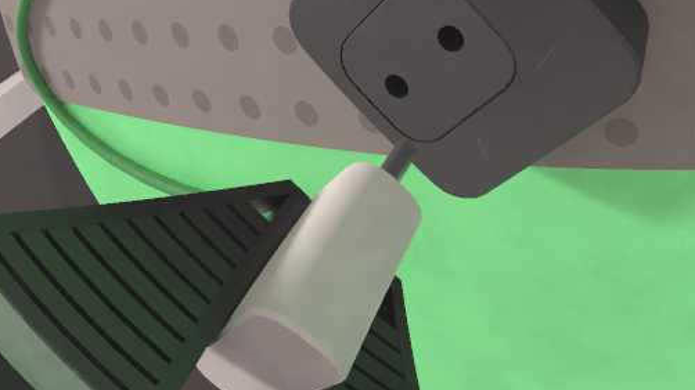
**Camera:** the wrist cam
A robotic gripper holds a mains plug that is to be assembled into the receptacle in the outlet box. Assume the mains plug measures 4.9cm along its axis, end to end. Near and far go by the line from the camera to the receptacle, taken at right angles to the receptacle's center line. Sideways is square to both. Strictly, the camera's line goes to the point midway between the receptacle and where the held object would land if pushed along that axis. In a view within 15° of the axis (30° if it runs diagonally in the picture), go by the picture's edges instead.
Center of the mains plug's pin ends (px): (379, 170)
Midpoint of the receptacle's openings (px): (422, 63)
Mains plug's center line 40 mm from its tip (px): (282, 324)
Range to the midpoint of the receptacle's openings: 12.7 cm
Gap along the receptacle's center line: 19.3 mm
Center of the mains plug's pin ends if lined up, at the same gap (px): (382, 113)
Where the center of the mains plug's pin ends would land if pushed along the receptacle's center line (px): (416, 117)
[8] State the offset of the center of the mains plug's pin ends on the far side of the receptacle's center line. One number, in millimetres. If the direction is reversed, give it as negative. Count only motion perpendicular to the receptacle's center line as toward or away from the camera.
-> +12.6
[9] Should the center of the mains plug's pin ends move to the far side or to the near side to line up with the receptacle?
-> Near side
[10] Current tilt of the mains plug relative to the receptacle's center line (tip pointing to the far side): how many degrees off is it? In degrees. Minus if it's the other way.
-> +1
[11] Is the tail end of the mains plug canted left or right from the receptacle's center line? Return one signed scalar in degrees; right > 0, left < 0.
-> 0
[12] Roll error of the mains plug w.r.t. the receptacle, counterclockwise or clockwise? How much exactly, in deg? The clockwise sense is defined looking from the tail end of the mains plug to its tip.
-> 0°
